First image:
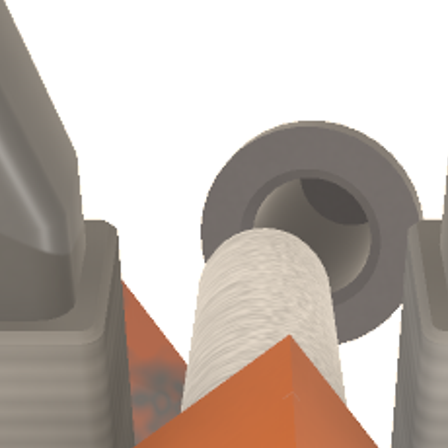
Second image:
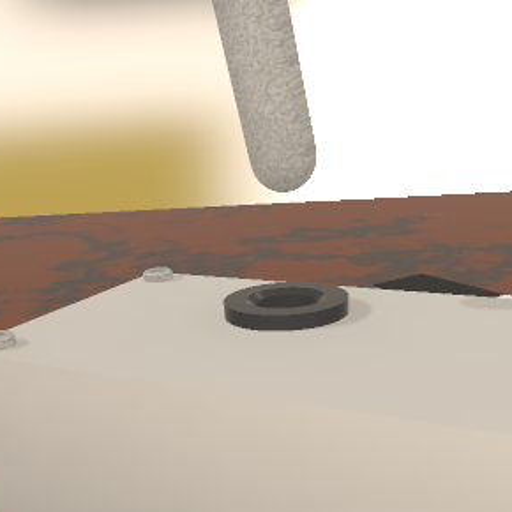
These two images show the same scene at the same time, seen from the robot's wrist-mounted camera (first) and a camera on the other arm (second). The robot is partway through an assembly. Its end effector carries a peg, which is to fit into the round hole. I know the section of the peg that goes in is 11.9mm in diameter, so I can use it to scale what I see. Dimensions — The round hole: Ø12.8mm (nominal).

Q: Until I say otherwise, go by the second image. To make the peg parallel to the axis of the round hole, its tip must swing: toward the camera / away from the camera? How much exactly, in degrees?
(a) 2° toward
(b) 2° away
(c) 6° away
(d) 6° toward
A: d
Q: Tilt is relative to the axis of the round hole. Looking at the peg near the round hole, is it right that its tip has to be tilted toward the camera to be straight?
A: Yes
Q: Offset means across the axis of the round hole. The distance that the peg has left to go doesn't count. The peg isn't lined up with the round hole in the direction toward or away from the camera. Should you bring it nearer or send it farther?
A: Farther
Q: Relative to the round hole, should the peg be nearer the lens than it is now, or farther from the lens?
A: Farther
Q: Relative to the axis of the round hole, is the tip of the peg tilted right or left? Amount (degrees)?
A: 10° right
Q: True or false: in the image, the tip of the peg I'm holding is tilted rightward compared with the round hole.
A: True
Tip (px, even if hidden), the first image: [264, 277]
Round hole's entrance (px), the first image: [309, 240]
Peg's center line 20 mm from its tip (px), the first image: [264, 348]
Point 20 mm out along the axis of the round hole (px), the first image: [274, 298]
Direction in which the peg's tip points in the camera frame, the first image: [0.00, -0.45, 0.89]
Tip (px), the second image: [290, 190]
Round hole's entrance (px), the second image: [285, 297]
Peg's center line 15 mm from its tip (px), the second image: [271, 102]
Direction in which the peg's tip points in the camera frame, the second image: [0.23, 0.84, 0.49]
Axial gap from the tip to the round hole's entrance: 20 mm
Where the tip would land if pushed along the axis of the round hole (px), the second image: [294, 298]
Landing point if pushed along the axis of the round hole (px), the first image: [300, 222]
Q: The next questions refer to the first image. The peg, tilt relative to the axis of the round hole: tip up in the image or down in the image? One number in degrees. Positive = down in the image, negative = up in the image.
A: 1
